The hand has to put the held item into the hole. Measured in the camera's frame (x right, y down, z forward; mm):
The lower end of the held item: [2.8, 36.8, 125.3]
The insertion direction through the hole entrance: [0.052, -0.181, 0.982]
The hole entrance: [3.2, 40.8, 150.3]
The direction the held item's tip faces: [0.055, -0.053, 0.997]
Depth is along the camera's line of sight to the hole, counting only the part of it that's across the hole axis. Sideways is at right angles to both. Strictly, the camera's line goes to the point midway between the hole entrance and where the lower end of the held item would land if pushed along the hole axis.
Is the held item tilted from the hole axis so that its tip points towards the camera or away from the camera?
Away

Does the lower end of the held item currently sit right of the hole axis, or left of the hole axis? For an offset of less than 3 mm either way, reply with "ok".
ok

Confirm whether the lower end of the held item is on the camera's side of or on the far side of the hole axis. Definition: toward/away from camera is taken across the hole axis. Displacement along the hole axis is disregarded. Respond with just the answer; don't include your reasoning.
Camera's side

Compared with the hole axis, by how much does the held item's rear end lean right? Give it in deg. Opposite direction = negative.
-1
